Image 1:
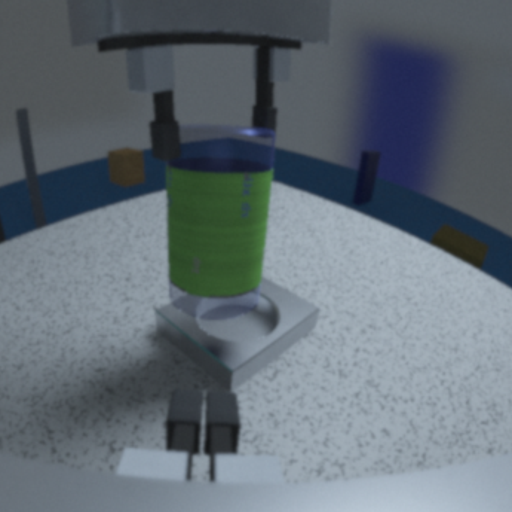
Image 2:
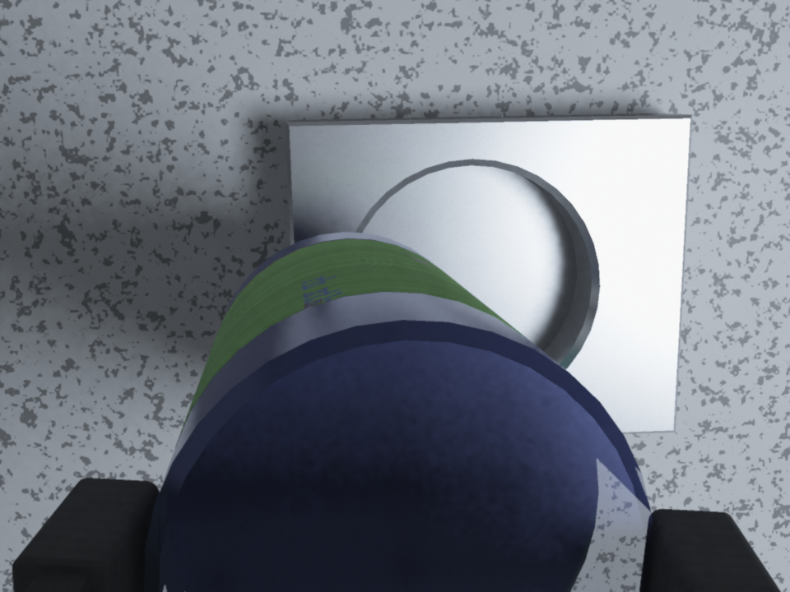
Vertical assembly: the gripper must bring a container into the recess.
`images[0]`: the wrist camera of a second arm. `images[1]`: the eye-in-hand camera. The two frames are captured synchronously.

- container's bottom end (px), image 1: (214, 296)
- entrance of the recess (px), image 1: (236, 311)
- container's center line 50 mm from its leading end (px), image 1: (217, 227)
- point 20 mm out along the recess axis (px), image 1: (238, 291)
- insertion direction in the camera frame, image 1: [-0.01, 0.78, 0.63]
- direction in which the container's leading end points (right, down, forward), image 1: [-0.02, 0.83, 0.56]
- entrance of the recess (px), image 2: (471, 290)
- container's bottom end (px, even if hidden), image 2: (347, 360)
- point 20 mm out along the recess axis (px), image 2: (482, 306)
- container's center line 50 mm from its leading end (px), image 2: (364, 421)
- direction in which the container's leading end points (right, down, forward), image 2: [-0.12, -0.16, 0.98]
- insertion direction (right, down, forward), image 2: [-0.05, -0.22, 0.97]
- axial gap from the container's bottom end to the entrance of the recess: 36.5 mm
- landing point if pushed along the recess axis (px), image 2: (346, 323)
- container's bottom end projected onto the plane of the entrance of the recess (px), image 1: (212, 335)

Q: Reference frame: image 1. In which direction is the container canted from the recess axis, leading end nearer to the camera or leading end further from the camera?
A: nearer

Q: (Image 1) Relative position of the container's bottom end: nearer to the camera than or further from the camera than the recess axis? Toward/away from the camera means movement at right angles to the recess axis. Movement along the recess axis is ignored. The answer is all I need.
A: nearer

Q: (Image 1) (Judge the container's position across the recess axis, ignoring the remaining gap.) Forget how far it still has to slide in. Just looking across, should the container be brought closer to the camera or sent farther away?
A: farther away

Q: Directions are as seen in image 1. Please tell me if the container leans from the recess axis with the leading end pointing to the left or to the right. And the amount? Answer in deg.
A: 0°

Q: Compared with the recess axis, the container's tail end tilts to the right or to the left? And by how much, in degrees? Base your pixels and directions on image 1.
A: 0°

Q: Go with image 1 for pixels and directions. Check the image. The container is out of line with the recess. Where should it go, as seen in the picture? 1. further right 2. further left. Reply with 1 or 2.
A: 1

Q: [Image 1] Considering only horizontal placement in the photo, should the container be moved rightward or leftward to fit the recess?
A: It should be moved rightward.
